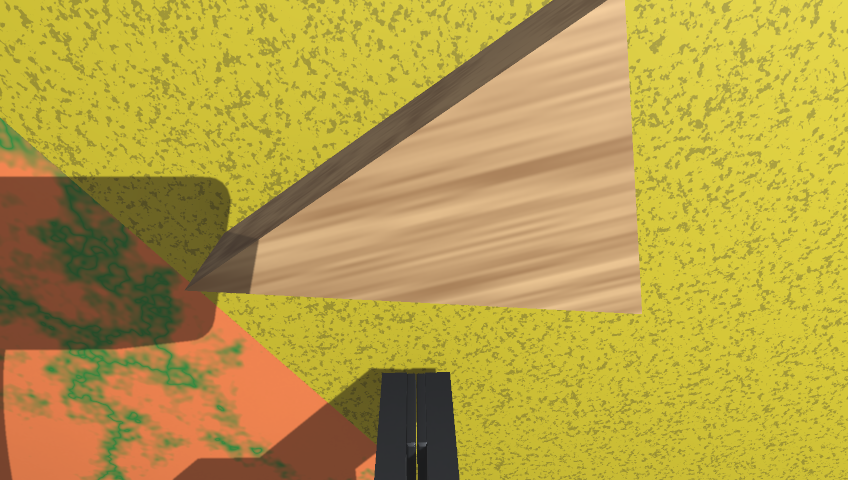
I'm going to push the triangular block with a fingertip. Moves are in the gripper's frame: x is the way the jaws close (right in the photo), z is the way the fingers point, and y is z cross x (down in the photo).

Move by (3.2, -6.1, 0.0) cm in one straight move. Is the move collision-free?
No

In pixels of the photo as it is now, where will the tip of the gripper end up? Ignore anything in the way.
(607, 132)

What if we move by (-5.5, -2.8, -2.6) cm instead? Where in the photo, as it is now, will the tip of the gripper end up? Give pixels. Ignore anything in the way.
(55, 398)
